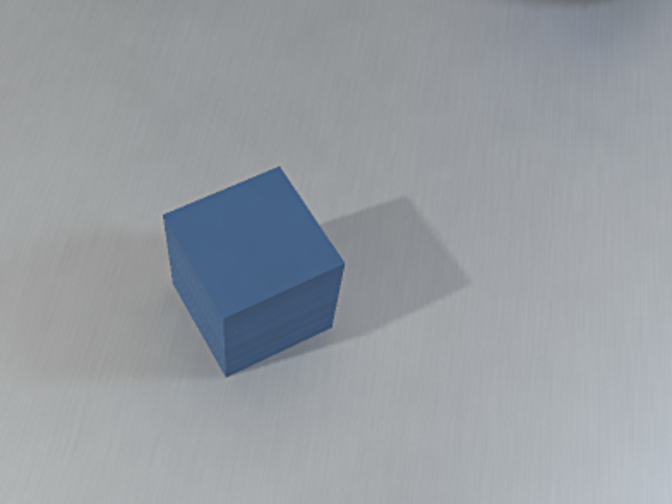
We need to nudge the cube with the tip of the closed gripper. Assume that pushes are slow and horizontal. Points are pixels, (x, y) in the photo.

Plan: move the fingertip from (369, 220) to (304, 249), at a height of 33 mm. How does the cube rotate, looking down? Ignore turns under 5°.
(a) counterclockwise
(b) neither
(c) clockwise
c
